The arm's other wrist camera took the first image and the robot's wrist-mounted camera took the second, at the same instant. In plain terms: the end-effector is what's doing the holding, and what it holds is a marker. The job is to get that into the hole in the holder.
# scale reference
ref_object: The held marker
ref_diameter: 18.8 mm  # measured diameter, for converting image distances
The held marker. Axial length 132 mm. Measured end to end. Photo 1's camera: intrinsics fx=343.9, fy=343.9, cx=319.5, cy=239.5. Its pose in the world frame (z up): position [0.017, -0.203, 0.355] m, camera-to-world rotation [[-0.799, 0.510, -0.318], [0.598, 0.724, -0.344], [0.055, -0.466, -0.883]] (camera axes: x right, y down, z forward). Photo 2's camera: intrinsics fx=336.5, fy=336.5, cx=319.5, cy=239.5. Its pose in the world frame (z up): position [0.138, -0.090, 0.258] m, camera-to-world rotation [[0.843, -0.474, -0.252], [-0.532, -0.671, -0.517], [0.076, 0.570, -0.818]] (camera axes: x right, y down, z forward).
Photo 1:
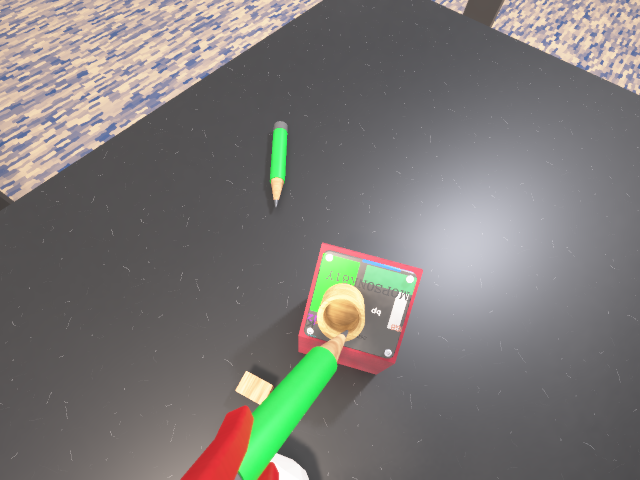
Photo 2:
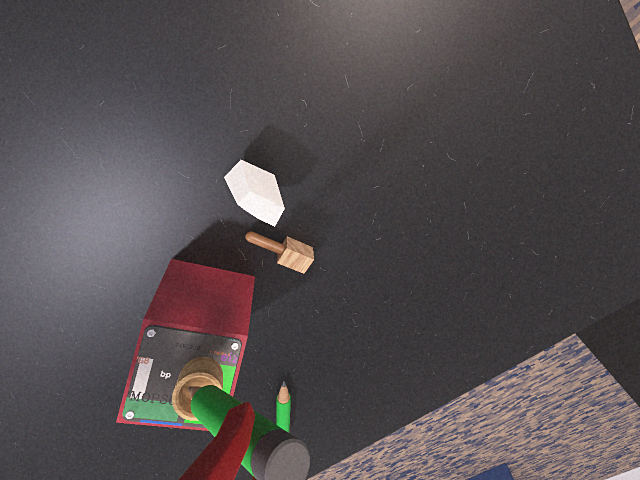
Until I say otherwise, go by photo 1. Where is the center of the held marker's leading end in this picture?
(347, 331)

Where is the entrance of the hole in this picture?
(340, 318)

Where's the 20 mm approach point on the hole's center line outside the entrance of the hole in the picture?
(339, 330)

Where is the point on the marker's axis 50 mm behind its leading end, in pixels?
(312, 373)

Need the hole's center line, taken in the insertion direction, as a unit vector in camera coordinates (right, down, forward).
[0.11, -0.13, 0.99]

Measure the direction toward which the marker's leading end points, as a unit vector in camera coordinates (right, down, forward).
[0.45, -0.24, 0.86]

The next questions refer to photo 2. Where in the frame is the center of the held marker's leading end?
(189, 388)

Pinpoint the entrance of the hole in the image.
(197, 396)

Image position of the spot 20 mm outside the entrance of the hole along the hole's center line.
(194, 410)

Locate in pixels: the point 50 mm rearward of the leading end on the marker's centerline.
(214, 407)

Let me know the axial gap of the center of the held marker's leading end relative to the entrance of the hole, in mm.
2.7 mm

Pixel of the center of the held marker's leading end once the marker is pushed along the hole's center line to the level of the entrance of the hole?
(190, 386)

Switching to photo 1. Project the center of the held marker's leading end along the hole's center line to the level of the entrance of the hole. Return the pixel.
(347, 329)

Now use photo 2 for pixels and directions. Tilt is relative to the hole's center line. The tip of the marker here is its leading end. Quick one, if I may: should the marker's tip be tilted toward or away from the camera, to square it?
Toward

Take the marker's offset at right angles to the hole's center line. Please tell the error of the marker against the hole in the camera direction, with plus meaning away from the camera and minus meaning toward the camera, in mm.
-6.2 mm

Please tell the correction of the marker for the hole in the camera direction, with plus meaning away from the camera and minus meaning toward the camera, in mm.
+6.2 mm

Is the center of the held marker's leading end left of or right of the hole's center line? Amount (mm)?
Left, 6.1 mm

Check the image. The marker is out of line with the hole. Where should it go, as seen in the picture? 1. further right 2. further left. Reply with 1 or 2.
1
